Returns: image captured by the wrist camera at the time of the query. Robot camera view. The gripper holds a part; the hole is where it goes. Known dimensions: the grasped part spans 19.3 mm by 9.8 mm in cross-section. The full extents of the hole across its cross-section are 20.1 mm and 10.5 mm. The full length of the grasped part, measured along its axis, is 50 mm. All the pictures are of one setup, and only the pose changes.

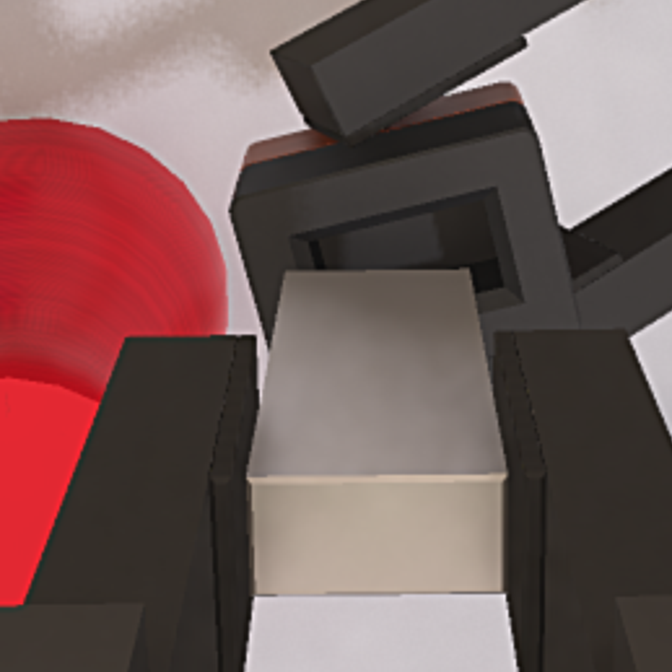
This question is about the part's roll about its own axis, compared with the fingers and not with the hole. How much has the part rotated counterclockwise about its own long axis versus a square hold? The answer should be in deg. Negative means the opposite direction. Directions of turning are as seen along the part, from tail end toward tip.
0.0
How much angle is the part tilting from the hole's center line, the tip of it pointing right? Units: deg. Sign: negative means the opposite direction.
0.2
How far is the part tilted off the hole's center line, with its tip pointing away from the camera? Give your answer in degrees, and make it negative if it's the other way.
1.5
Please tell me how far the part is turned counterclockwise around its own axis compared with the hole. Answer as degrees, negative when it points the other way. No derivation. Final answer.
-13.2
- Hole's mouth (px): (407, 269)
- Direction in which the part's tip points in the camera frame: [0.01, -0.24, 0.97]

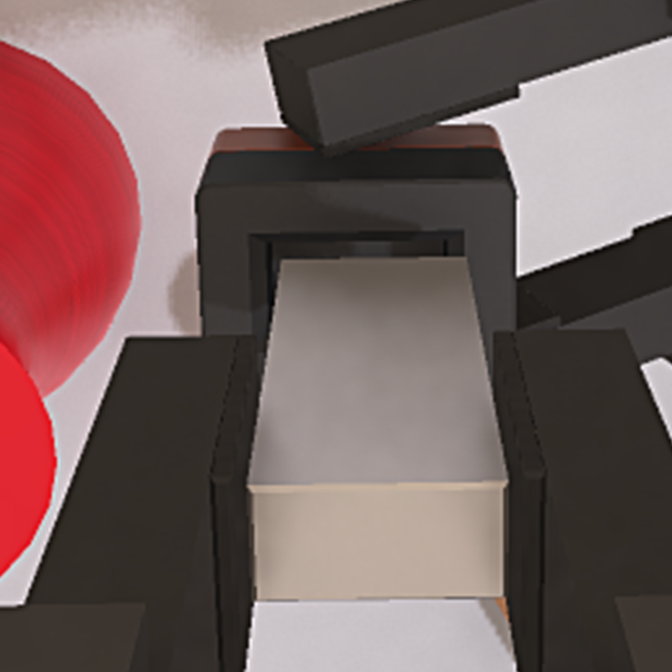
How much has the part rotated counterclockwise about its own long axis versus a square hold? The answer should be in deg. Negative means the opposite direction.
0.0
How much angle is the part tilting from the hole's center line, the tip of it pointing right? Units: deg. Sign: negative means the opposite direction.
0.0
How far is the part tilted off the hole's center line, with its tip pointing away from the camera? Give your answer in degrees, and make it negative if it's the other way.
0.0
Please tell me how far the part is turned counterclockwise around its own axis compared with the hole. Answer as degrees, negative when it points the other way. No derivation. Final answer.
0.0
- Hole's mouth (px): (357, 292)
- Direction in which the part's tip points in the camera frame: [0.00, -0.27, 0.96]

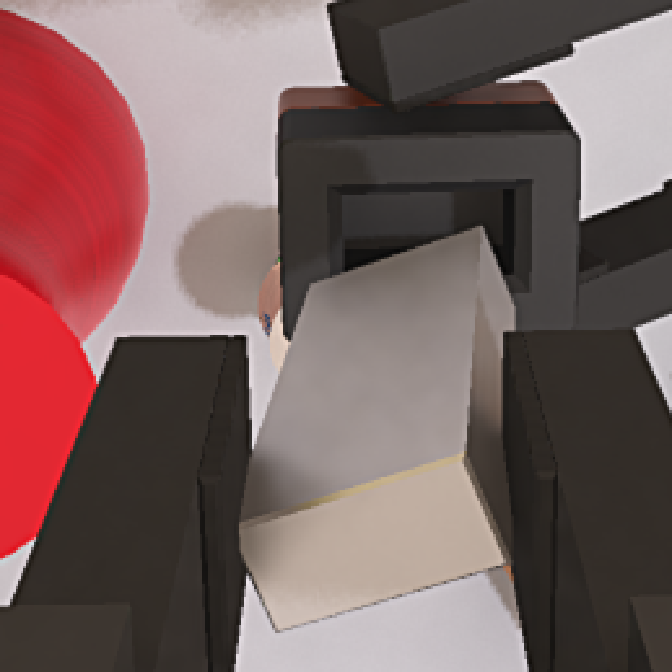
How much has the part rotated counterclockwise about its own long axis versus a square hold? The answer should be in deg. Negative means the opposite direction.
21.0
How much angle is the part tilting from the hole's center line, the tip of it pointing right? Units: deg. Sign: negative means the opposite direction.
7.9
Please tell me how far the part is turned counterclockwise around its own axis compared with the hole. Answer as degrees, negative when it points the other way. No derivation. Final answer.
21.0
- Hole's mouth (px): (430, 240)
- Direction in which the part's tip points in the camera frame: [0.10, -0.29, 0.95]

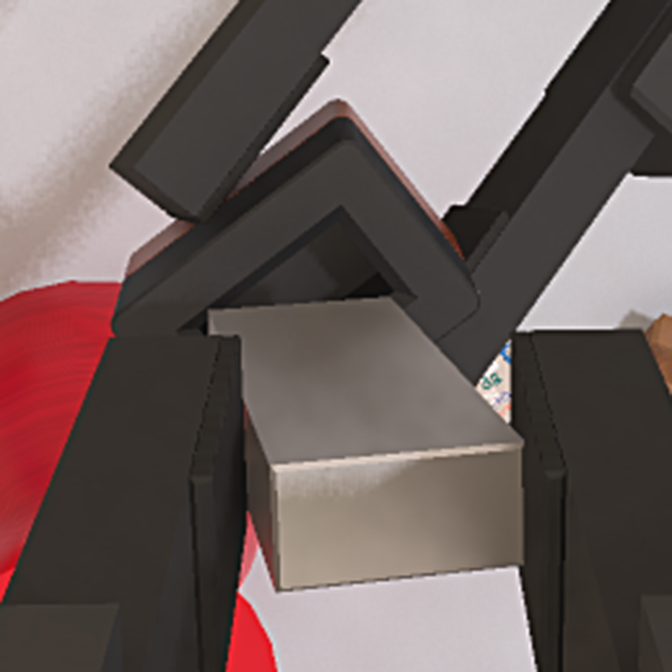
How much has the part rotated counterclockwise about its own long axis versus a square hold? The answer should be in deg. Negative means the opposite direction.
0.8
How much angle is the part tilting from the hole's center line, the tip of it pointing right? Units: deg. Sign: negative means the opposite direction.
-7.7
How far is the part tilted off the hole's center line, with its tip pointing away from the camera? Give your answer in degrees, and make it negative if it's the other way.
5.2
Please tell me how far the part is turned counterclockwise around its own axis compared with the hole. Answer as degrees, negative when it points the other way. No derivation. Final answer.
-36.5
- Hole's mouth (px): (296, 314)
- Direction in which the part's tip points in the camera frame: [-0.19, -0.13, 0.97]

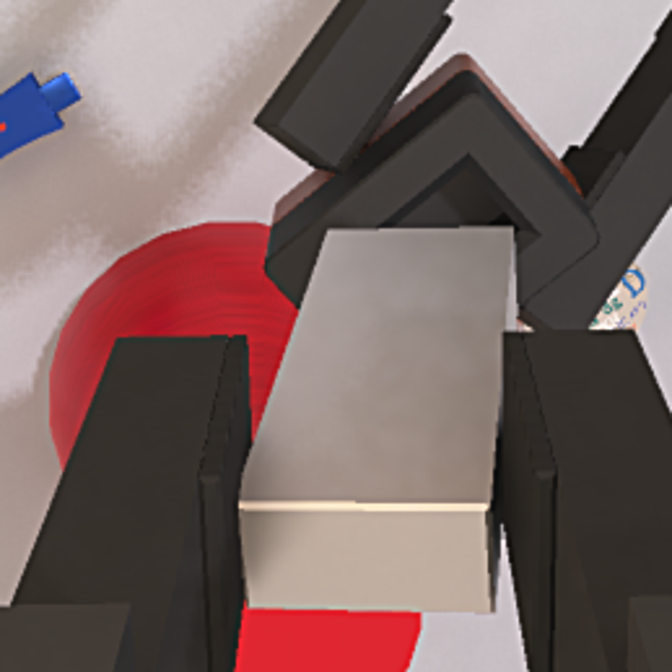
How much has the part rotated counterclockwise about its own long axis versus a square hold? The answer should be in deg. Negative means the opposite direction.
3.3
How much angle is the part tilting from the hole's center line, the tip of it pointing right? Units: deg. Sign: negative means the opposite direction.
7.8
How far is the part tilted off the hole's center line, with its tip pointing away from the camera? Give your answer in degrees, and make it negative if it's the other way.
-5.1
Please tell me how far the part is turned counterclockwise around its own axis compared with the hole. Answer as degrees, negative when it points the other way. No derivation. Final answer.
-36.8
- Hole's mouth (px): (431, 253)
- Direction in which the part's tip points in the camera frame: [0.13, -0.37, 0.92]

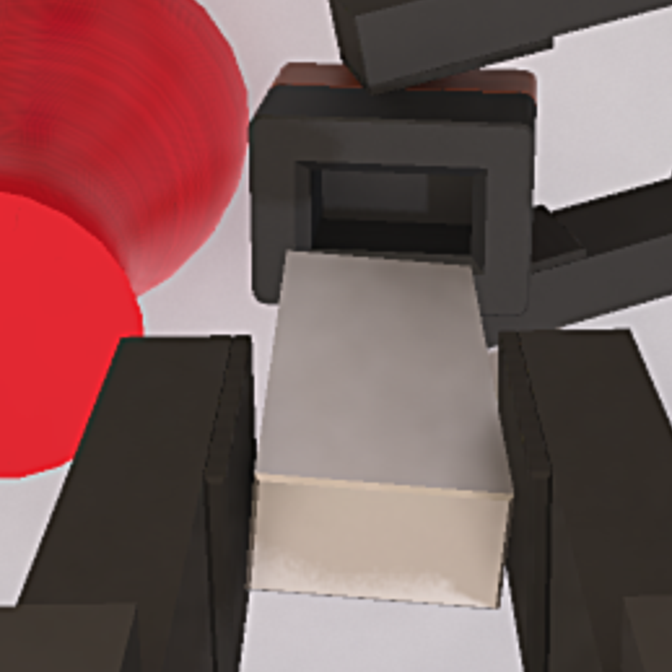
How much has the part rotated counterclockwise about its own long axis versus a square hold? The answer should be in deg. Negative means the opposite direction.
-6.2
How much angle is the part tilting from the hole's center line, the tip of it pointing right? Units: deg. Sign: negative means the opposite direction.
-5.5
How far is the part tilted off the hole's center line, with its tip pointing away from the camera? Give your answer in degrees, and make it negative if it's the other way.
5.0
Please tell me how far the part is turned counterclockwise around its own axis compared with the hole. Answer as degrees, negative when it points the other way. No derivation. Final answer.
-4.9
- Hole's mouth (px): (389, 218)
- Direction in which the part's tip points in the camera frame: [0.00, -0.27, 0.96]

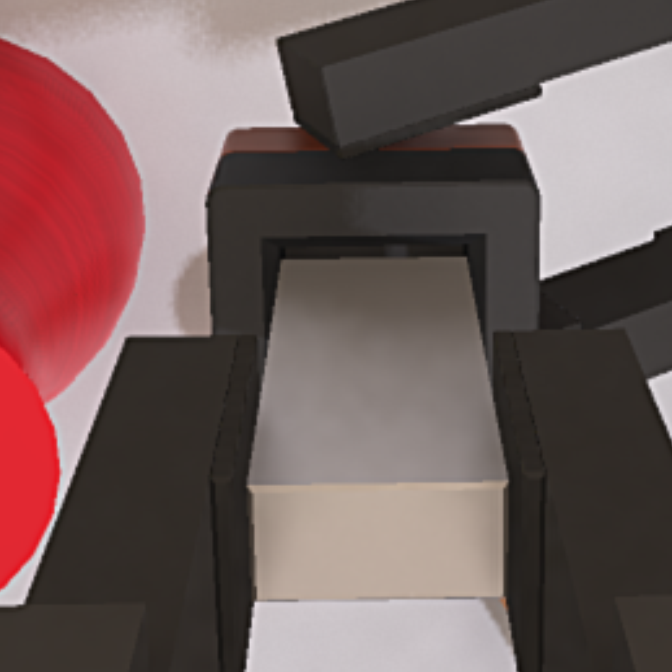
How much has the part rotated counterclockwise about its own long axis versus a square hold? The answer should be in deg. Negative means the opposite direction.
0.0
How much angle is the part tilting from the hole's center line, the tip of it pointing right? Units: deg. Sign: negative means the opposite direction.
0.0
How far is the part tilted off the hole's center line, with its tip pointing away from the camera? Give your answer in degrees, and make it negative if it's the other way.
0.0
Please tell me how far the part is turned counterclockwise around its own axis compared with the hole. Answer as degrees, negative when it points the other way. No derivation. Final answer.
0.0
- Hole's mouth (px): (374, 298)
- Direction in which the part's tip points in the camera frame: [0.00, -0.27, 0.96]

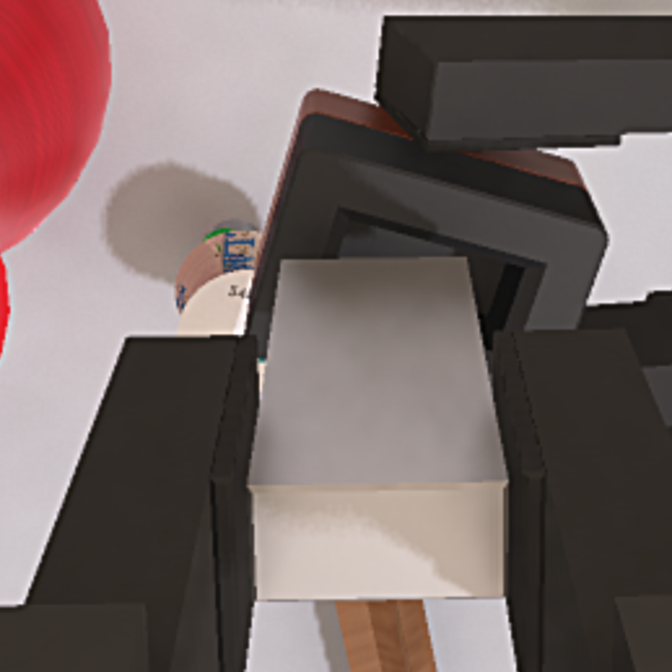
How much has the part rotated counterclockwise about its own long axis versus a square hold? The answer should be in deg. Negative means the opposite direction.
0.0
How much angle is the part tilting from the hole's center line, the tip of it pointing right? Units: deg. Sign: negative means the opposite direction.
0.5
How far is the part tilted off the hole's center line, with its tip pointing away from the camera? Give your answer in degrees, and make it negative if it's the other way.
1.8
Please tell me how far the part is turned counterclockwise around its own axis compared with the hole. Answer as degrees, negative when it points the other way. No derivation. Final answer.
17.5
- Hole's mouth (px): (424, 293)
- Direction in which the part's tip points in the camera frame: [0.00, -0.27, 0.96]
